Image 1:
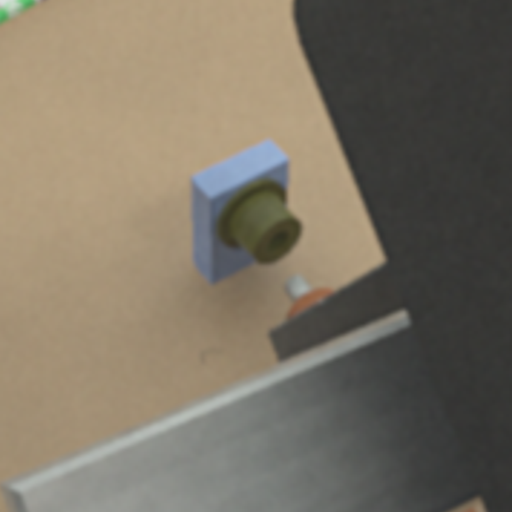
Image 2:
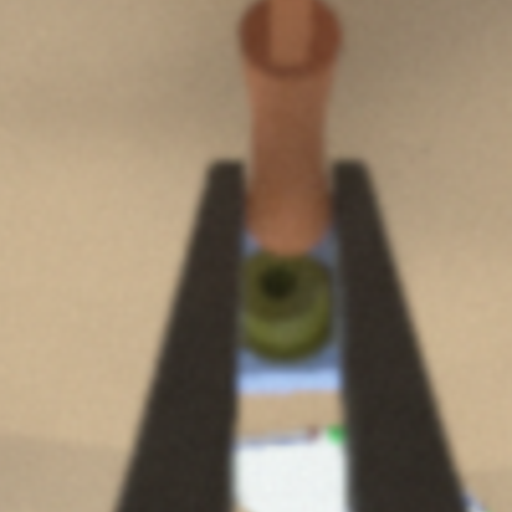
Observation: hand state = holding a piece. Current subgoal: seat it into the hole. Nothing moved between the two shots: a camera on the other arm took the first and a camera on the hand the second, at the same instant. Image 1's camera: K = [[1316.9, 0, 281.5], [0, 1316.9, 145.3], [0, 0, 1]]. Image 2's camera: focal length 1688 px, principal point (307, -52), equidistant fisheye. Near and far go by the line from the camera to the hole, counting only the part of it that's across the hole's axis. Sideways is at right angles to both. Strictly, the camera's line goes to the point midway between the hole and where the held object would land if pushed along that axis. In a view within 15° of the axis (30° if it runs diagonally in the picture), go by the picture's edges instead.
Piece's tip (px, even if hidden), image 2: (287, 238)
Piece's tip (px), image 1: (293, 282)
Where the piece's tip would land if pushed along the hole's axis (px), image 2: (295, 263)
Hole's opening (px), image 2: (277, 283)
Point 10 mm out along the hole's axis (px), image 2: (265, 245)
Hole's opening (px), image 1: (278, 241)
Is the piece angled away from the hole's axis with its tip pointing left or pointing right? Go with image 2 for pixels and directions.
Left
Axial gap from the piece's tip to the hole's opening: 6.8 mm
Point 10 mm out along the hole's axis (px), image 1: (316, 281)
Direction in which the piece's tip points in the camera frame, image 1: [-0.48, -0.63, 0.62]
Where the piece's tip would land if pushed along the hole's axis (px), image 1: (268, 255)
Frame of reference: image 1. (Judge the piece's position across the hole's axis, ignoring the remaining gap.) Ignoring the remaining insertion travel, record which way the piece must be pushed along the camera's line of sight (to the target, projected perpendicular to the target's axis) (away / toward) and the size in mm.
Toward, 1.1 mm
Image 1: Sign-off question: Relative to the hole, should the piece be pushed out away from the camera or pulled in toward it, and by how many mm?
In toward the camera, 1.1 mm
